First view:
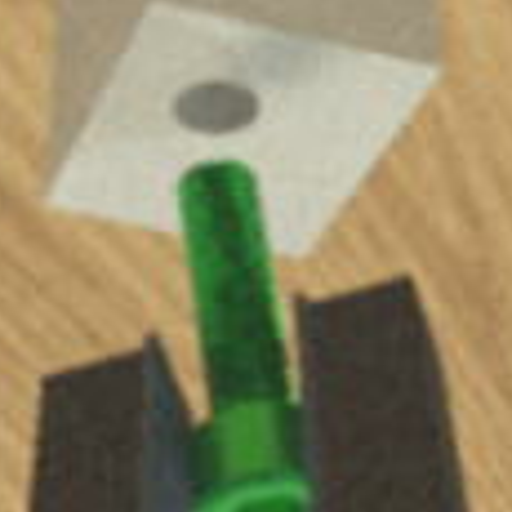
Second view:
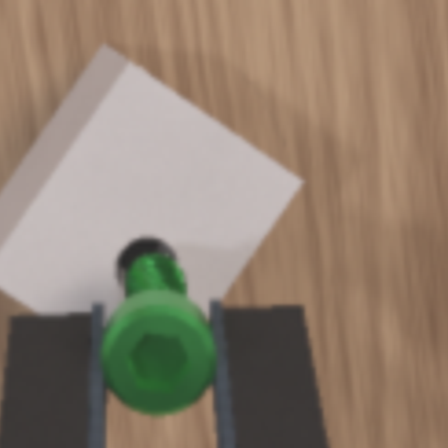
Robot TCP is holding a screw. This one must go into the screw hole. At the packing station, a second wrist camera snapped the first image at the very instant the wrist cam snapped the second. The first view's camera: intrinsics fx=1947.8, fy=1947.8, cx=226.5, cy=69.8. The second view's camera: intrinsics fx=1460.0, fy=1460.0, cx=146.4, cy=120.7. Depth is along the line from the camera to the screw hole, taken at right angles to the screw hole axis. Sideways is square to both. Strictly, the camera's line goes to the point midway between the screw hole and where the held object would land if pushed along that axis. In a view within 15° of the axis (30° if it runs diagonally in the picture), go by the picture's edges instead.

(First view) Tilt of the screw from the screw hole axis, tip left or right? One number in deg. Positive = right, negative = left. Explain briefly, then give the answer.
Tip at [216, 181]
30 mm back along its center line: [260, 460]
If it were straight, that would be at [216, 470]
The difference has a component of 43.9 px right
At about 11.75 px/mm, that's 43.9 / 11.75 = 3.7 mm
Its tail end leans asin(3.7 / 30) = 7° that way, so its tip points left
Answer: -7

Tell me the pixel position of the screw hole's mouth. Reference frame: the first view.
[216, 108]

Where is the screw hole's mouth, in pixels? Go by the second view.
[146, 268]

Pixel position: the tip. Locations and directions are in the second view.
[155, 282]

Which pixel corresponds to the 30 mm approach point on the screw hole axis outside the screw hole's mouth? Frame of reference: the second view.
[181, 327]

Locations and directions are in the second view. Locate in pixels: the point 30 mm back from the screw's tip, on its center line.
[158, 349]

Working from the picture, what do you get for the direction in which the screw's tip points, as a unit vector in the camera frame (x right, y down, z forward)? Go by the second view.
[0.00, -0.14, 0.99]

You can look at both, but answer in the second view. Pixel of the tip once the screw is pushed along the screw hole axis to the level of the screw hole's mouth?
[146, 267]

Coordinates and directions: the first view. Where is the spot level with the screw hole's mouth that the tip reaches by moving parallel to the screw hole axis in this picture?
[216, 109]
